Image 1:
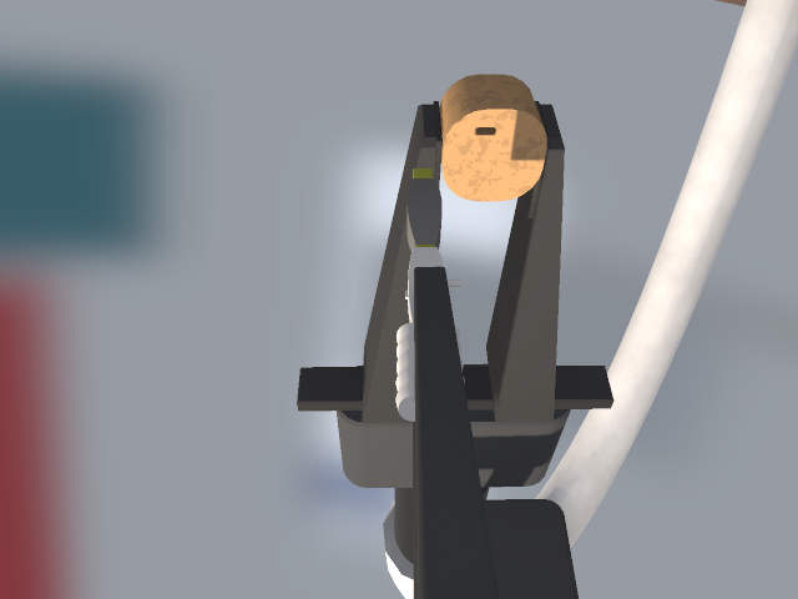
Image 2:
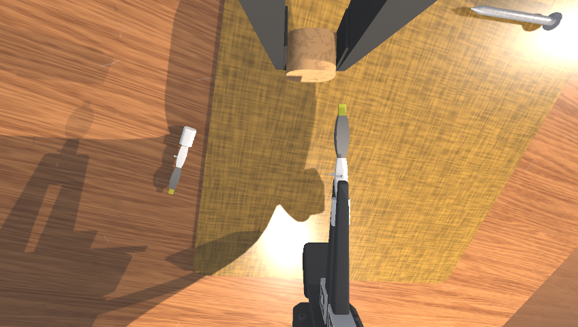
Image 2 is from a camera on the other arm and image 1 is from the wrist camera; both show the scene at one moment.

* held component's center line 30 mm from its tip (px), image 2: [341, 166]
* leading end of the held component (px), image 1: [422, 170]
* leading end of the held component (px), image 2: [342, 104]
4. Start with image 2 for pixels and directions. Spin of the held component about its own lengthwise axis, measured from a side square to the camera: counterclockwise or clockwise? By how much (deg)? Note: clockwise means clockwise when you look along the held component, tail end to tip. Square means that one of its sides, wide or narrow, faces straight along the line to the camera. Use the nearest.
Unclear from this view: probably between 42 degrees clockwise and 16 degrees counterclockwise. A closer look or another angle would help.
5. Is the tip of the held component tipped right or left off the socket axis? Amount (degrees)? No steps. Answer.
left, 1 degree
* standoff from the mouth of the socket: 12 mm
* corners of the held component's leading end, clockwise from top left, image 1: [413, 168], [432, 168], [431, 173], [412, 172]
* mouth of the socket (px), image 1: [485, 131]
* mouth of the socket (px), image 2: [313, 79]
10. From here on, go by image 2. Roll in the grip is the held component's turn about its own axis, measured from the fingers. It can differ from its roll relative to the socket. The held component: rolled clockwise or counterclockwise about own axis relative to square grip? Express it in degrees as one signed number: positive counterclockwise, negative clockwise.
0
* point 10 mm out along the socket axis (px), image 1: [491, 156]
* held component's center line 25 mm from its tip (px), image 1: [425, 248]
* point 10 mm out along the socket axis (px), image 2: [313, 100]
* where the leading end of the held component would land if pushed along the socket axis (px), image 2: [343, 79]
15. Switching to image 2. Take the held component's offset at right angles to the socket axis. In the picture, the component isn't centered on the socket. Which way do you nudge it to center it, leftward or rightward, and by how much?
Leftward, 14 mm
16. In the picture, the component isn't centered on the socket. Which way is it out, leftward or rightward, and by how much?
Rightward, 14 mm
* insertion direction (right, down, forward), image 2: [0.02, -1.00, -0.09]
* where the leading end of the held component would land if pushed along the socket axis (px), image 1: [420, 141]
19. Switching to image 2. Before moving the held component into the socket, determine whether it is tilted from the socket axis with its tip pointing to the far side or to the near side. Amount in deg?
0 degrees
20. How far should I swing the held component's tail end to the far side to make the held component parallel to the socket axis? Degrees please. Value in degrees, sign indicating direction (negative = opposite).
0
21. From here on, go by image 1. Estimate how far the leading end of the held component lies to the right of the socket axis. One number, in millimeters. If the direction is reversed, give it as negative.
-14
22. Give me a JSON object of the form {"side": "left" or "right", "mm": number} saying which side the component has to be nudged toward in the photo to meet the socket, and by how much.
{"side": "right", "mm": 14}
